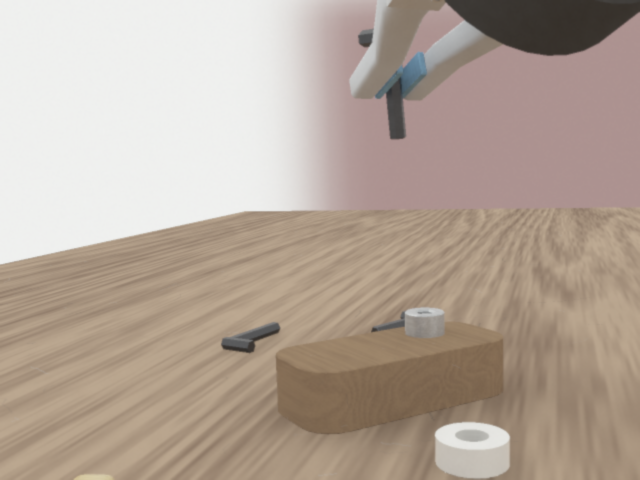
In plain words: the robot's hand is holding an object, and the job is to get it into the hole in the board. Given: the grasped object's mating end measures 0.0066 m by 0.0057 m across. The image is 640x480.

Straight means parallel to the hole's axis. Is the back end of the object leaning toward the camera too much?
Yes
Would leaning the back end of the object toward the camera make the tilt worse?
Yes
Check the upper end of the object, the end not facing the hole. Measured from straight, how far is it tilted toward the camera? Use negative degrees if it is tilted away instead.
8°
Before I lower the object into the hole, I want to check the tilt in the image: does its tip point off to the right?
Yes
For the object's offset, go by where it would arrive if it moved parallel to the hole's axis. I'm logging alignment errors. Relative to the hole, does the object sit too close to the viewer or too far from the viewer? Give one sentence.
It sits too close to the viewer.
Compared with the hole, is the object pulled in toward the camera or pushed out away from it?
Pulled in
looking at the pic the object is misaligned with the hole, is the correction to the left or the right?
to the right
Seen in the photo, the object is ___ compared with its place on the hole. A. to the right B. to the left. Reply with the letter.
B
